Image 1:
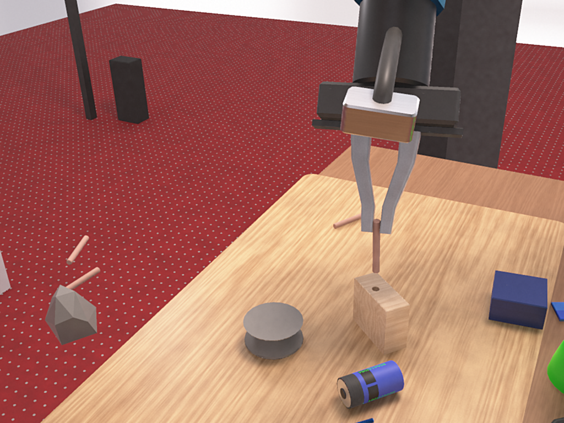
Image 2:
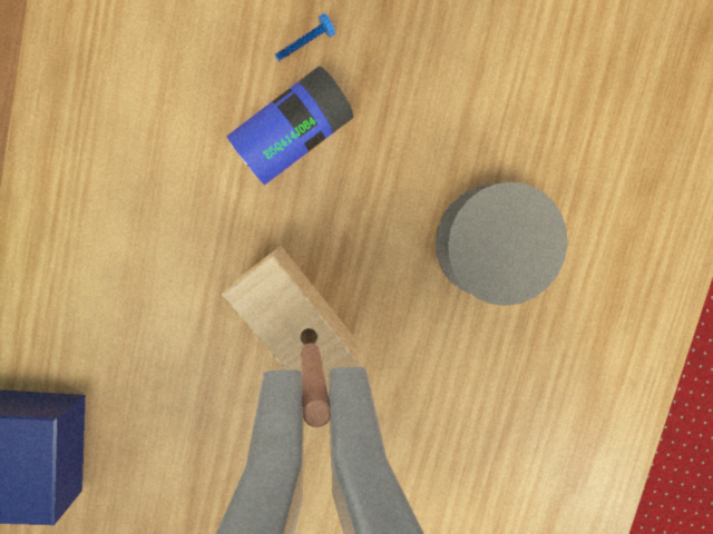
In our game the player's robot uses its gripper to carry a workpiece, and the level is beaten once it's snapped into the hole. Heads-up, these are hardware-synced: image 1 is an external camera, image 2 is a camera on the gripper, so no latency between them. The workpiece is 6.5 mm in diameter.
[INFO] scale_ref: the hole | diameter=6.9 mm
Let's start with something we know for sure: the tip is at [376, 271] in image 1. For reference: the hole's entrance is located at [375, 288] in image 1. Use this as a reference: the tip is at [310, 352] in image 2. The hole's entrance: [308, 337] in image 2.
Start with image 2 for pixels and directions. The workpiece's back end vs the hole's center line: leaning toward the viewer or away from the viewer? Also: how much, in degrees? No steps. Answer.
toward, 2°
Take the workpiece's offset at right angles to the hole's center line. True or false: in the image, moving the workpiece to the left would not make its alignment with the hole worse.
True
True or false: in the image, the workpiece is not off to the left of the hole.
True
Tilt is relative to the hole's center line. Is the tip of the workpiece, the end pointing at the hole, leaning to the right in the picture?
No
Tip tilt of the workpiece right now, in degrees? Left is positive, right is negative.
+2°
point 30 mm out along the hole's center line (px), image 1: [377, 261]
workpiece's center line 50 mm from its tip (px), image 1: [376, 225]
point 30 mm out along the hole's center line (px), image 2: [308, 362]
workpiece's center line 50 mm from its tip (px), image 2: [316, 406]
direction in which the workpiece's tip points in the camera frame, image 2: [-0.13, -0.10, 0.99]
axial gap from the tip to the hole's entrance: 19.0 mm
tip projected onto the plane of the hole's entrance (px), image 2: [310, 337]
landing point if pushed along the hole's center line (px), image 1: [375, 288]
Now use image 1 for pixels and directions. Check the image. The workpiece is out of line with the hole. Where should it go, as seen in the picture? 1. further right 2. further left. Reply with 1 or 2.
1
